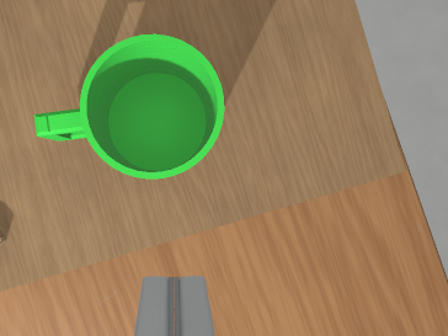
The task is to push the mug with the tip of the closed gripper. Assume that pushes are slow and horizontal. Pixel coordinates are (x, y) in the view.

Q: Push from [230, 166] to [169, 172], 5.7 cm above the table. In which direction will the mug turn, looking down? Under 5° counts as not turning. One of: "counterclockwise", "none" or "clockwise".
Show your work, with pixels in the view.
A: In the view, it goes mostly left.
The center of mass is at [145, 118]. Projected to the push's height, it's at [143, 114].
The push's line passes below the center of mass.
Pushing left, below the center of mass, turns it clockwise.
Answer: clockwise
